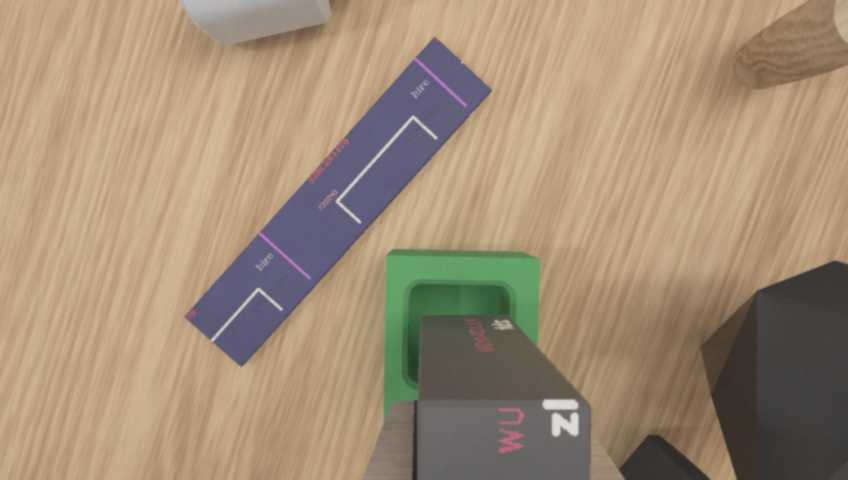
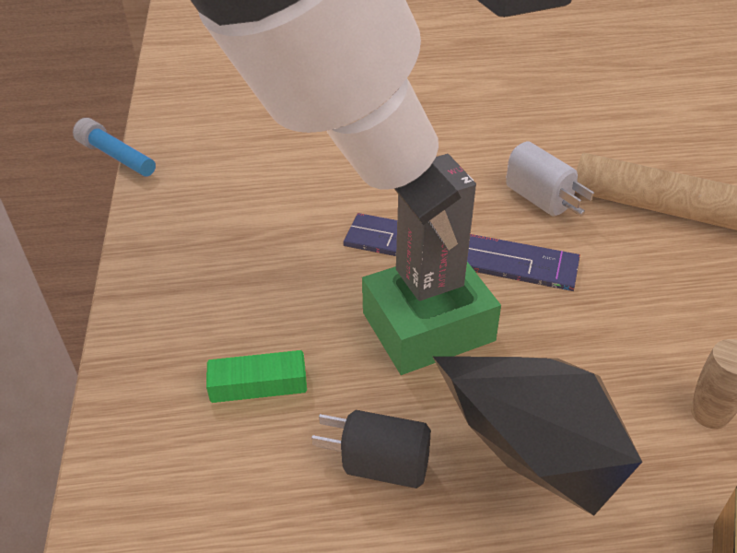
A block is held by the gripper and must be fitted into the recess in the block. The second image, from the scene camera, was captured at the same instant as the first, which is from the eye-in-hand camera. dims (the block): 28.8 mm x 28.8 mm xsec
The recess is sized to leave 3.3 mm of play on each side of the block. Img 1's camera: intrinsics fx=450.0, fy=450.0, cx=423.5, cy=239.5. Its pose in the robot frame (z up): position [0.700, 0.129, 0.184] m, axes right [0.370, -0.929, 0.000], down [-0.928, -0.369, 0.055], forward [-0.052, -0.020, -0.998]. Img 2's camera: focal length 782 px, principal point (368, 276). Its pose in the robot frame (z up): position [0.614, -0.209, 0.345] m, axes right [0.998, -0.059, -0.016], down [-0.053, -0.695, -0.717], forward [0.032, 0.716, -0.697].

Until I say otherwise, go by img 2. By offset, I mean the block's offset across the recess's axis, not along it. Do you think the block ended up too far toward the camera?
Yes
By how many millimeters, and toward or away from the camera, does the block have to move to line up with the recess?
3.3 mm away from the camera.
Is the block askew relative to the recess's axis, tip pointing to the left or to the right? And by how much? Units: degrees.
left, 1°
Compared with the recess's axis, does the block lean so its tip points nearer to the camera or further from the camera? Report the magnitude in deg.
0°
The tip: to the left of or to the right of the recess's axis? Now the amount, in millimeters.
left, 3.2 mm
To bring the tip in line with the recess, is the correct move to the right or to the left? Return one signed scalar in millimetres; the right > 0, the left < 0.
3.2
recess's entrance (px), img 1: (458, 336)
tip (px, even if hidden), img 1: (465, 359)
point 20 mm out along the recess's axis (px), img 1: (464, 353)
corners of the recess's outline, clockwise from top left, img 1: (408, 284), (511, 286), (508, 387), (406, 385)
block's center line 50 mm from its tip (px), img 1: (487, 431)
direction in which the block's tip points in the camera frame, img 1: [0.00, -0.04, 1.00]
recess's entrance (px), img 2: (434, 288)
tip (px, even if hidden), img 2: (429, 277)
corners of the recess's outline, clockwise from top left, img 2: (393, 277), (447, 260), (477, 299), (420, 318)
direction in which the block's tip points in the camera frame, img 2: [0.00, 0.72, 0.69]
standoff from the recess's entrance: 11.3 mm
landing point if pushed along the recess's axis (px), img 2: (428, 292)
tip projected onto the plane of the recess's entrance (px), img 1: (462, 348)
